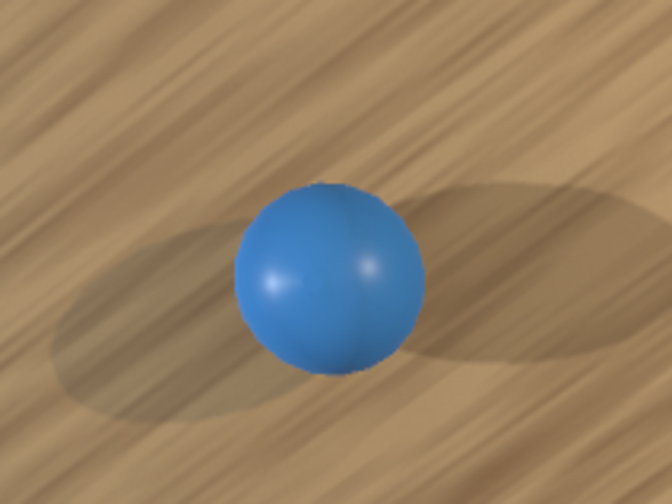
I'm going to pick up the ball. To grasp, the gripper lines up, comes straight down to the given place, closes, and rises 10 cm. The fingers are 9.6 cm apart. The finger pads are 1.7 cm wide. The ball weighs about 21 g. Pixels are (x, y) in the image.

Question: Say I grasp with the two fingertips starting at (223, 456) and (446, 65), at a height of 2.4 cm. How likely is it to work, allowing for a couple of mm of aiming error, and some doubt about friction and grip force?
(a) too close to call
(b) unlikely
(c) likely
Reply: c
